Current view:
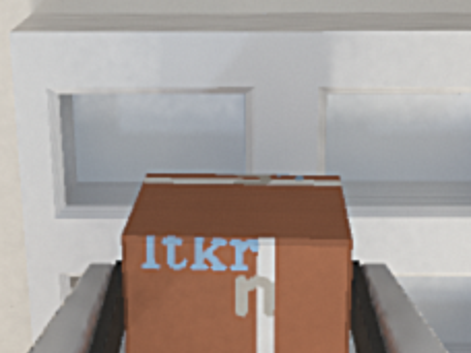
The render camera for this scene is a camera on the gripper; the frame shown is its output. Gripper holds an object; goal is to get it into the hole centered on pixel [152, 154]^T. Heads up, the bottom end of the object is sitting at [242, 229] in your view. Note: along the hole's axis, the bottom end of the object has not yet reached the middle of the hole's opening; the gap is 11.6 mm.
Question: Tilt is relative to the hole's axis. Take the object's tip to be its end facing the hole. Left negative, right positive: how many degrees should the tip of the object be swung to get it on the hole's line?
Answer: -3°
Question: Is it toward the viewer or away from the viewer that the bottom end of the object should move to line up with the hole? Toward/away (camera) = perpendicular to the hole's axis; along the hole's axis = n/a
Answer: Toward
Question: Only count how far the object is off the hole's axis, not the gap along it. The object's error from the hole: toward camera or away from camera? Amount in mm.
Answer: Away from camera, 9 mm.
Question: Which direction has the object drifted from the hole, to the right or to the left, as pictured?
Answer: It has drifted to the right.
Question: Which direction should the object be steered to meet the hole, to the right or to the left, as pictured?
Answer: It should be steered to the left.
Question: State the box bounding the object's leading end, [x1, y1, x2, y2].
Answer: [151, 175, 334, 282]
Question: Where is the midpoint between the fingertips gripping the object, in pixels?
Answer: [237, 285]
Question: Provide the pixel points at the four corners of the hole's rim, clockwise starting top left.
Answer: [57, 97], [245, 96], [245, 209], [63, 209]
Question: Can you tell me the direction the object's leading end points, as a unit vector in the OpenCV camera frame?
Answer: [0.05, -0.25, 0.97]
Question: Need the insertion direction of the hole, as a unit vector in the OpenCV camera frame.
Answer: [0.01, -0.27, 0.96]
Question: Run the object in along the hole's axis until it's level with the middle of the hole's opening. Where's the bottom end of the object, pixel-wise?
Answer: [242, 205]
